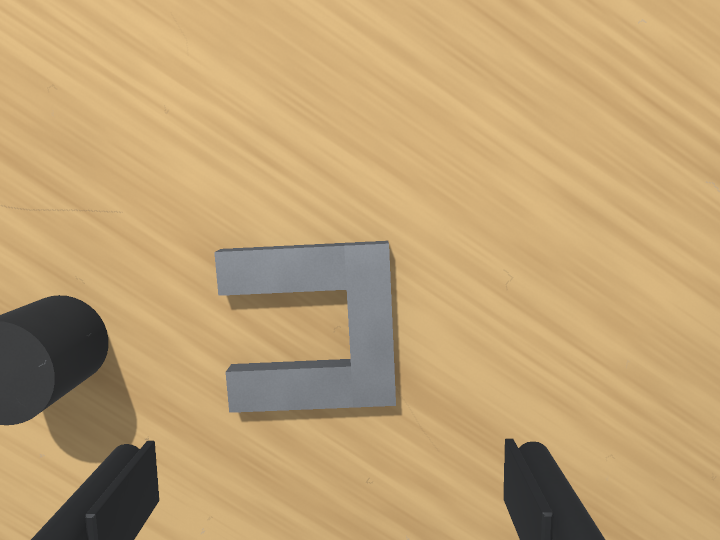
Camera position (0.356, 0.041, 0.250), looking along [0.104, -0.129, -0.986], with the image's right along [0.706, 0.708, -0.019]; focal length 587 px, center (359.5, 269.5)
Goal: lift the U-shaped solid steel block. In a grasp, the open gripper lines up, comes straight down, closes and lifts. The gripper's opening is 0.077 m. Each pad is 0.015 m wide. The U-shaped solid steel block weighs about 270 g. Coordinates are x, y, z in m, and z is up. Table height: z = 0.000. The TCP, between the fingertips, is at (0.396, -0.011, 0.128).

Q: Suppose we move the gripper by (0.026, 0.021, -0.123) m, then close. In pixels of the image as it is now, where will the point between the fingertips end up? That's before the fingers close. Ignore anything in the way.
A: (427, 334)

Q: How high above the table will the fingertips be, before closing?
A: 0.005 m

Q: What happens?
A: It's held firmly, and lifts cleanly.

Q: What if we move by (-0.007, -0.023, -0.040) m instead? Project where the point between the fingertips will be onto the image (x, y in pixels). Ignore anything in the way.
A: (266, 437)

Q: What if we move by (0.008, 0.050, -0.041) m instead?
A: (484, 300)

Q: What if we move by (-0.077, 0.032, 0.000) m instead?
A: (170, 114)

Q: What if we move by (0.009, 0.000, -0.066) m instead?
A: (362, 389)
